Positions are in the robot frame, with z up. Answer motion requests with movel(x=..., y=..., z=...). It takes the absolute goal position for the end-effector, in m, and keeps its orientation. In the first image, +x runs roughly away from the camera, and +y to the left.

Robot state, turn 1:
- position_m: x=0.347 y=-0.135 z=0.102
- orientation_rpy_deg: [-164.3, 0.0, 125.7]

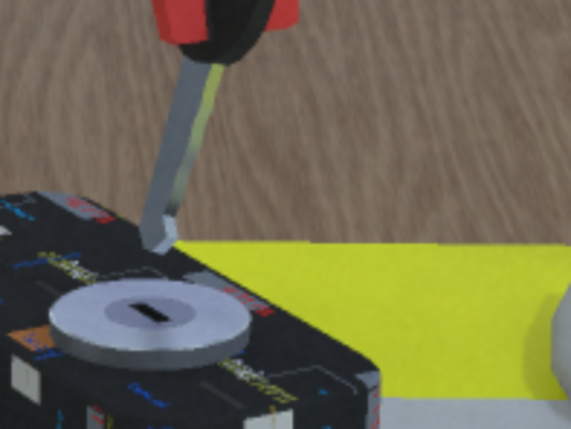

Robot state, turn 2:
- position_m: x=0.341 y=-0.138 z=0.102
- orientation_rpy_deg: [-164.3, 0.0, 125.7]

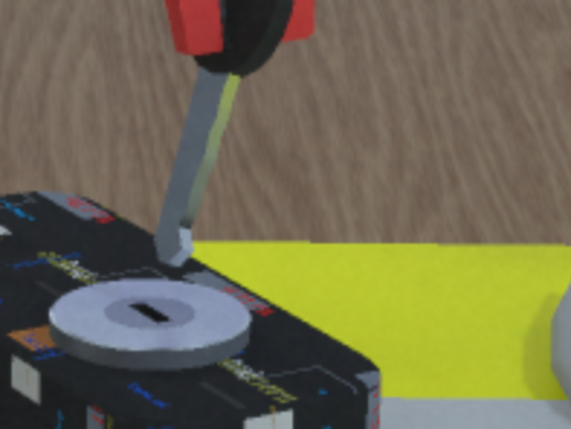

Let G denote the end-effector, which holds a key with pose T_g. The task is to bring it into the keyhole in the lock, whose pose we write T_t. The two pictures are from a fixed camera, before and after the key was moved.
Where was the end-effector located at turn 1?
x=0.347 y=-0.135 z=0.102
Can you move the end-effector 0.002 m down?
movel(x=0.341, y=-0.138, z=0.100)
